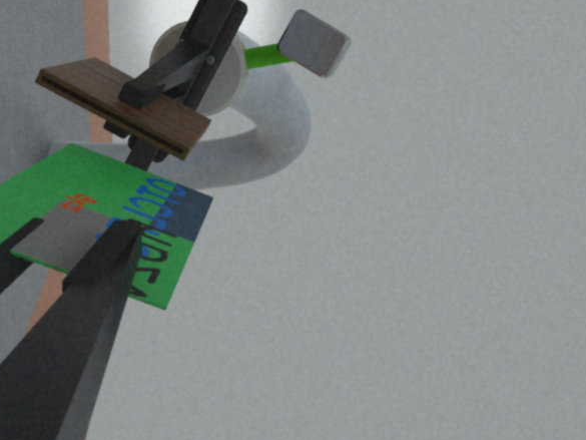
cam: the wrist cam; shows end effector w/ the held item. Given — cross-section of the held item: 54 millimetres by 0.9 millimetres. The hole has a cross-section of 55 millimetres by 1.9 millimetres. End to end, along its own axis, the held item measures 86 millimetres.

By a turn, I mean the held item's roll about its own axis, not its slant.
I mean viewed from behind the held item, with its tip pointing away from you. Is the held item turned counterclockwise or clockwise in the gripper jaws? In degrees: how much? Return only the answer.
20 deg clockwise
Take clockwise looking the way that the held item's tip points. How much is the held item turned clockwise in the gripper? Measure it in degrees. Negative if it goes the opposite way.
20
